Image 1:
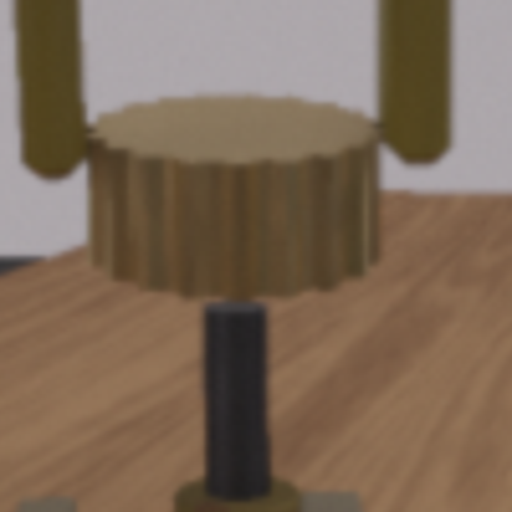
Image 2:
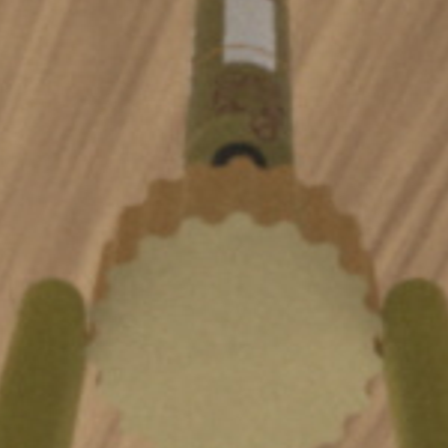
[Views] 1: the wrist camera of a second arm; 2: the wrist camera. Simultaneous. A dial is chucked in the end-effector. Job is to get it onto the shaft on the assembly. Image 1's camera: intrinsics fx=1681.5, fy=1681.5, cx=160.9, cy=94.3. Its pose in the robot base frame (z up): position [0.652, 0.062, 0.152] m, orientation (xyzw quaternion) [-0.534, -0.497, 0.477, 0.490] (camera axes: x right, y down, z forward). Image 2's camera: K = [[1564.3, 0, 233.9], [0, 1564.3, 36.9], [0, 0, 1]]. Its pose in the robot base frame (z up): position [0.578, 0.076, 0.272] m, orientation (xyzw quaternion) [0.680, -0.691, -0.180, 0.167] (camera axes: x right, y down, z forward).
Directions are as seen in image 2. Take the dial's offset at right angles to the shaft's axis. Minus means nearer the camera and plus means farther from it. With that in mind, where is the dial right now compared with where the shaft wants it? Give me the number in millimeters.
-2 mm
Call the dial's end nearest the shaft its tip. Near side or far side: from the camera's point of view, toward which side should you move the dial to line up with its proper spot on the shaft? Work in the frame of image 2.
Far side
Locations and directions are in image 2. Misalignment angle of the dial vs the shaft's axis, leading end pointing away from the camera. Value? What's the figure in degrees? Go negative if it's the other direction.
9
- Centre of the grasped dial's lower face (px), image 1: (234, 252)
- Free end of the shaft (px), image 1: (234, 306)
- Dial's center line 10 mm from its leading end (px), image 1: (233, 167)
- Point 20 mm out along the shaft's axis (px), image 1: (231, 133)
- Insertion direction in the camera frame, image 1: [0.02, 1.00, 0.06]
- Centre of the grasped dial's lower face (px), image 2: (236, 283)
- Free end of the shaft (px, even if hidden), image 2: (236, 261)
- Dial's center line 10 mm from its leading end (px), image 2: (235, 326)
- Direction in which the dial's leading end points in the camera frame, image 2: [0.02, -0.33, 0.94]
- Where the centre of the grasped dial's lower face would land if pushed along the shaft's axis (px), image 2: (237, 251)
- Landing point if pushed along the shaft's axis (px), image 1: (235, 308)
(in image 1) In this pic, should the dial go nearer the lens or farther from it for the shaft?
Farther
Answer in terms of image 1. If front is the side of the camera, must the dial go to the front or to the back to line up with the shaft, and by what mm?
To the back, 2 mm.
